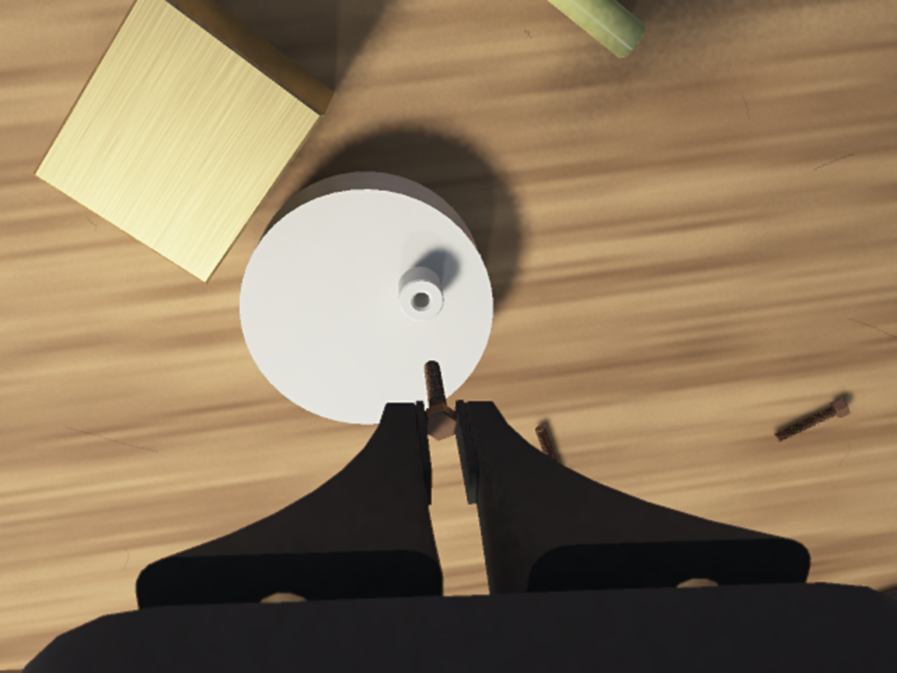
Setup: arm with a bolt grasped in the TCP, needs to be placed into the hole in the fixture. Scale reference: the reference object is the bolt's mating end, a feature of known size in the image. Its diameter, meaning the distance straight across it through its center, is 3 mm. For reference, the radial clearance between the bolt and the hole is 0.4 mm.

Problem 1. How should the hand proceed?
It's lined up and straight, so guide it straight in.
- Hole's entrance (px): (421, 301)
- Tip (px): (431, 367)
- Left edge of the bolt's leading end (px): (423, 368)
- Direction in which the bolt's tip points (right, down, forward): [-0.09, -0.39, 0.91]
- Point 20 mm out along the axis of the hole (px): (427, 337)
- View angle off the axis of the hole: 21°
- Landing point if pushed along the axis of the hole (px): (421, 299)
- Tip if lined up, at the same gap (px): (432, 369)
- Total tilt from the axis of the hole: 0°
